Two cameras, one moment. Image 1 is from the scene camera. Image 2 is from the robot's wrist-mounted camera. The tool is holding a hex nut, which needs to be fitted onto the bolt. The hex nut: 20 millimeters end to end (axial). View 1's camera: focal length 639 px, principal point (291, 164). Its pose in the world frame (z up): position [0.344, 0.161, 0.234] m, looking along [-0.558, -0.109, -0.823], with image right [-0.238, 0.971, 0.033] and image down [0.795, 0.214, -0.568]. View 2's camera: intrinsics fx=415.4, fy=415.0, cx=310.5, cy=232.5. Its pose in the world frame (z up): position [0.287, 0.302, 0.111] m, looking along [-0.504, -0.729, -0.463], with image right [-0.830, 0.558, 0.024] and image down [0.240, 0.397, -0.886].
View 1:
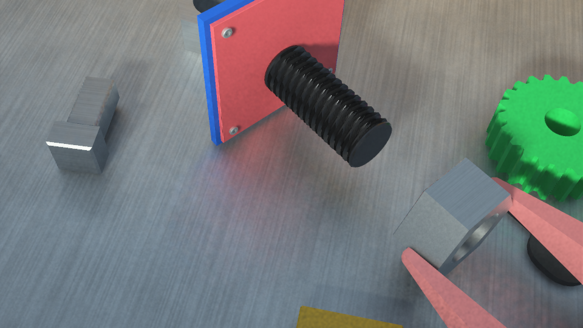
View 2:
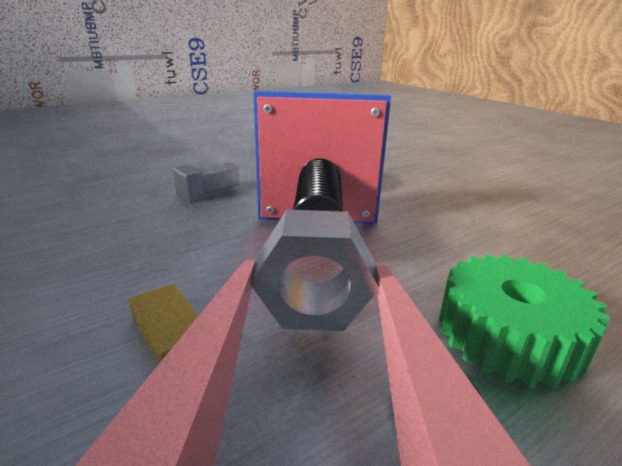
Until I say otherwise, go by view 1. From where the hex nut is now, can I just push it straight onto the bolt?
Yes. It's lined up and straight, so guide it straight on.
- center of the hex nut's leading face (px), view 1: (433, 201)
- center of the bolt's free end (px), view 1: (372, 146)
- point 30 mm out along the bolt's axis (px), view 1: (427, 196)
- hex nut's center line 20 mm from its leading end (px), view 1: (474, 237)
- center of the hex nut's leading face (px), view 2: (315, 255)
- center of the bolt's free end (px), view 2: (317, 218)
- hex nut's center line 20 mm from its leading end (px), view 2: (314, 285)
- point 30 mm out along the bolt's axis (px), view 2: (315, 251)
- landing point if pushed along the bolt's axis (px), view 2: (317, 218)
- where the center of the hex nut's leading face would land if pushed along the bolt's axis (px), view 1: (372, 146)

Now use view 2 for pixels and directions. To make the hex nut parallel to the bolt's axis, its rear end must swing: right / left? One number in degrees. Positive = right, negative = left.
-1
